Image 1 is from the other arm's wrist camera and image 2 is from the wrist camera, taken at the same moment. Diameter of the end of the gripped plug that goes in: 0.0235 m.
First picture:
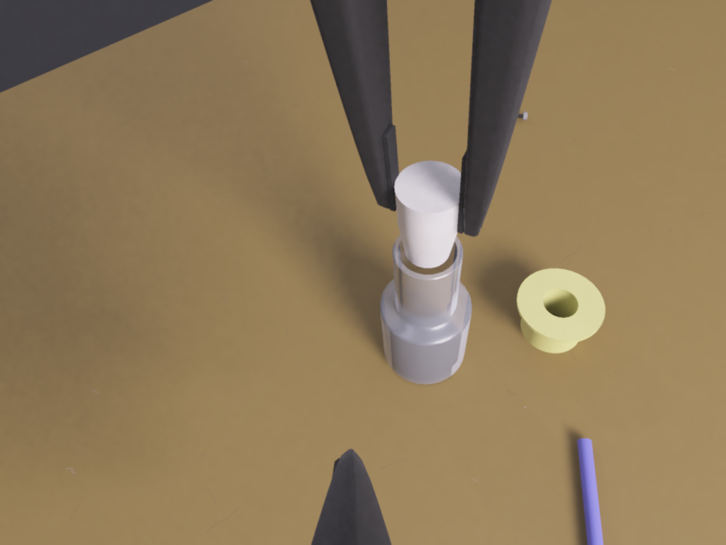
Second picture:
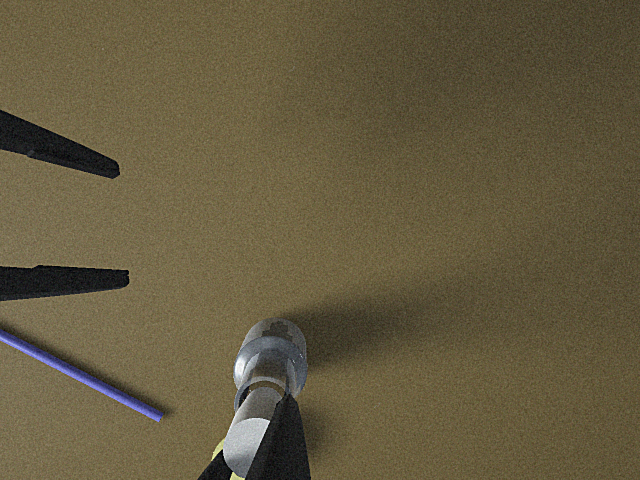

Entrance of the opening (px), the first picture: (427, 250)
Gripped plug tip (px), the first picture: (427, 249)
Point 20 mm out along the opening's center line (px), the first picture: (428, 218)
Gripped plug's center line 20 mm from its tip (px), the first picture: (428, 217)
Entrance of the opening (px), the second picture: (264, 405)
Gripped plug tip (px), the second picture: (264, 405)
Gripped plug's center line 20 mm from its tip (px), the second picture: (260, 427)
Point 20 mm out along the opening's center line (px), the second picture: (259, 426)
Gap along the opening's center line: 0.0 cm
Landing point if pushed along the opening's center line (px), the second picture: (264, 405)
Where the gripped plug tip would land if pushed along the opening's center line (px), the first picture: (427, 250)
